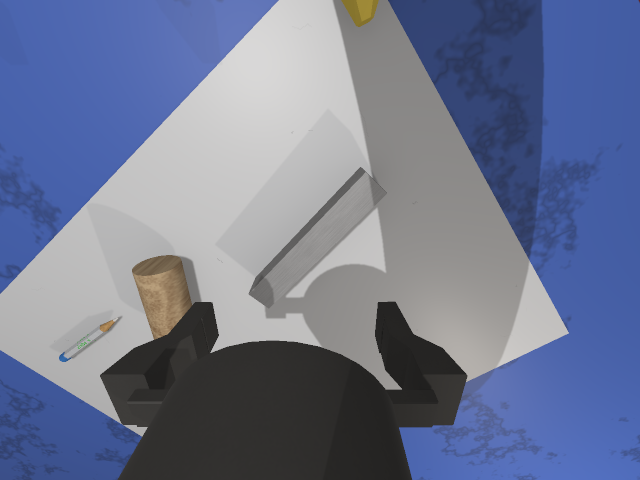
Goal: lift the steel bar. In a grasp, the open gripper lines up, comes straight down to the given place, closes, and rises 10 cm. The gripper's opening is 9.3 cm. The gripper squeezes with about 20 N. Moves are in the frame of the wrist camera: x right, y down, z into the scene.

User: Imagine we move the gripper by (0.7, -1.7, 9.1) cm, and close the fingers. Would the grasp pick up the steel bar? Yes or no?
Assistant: No
